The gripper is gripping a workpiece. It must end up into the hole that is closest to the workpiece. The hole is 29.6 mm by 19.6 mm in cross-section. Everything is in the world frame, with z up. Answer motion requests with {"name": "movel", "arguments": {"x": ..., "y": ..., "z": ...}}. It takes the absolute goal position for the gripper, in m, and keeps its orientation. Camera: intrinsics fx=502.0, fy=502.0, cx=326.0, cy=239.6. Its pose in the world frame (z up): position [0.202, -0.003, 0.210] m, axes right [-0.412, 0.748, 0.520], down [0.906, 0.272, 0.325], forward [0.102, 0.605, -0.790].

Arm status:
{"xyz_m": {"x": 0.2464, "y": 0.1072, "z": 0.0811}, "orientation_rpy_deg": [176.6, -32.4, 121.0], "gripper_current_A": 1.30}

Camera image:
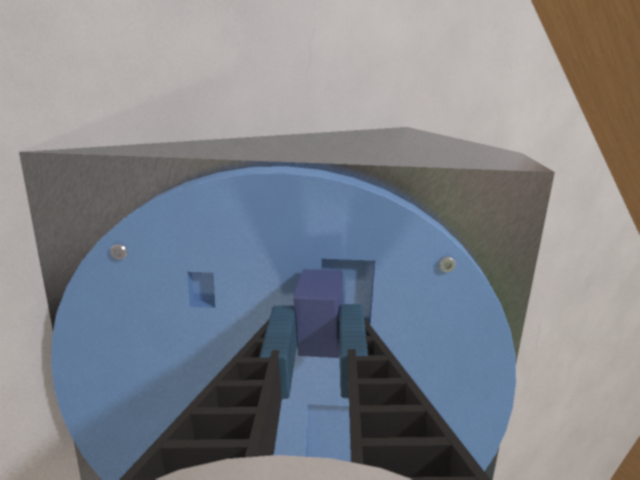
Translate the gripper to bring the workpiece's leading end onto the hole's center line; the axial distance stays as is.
{"name": "movel", "arguments": {"x": 0.2430, "y": 0.1133, "z": 0.0856}}

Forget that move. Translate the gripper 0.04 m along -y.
{"name": "movel", "arguments": {"x": 0.2464, "y": 0.0672, "z": 0.0811}}

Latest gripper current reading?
1.30 A
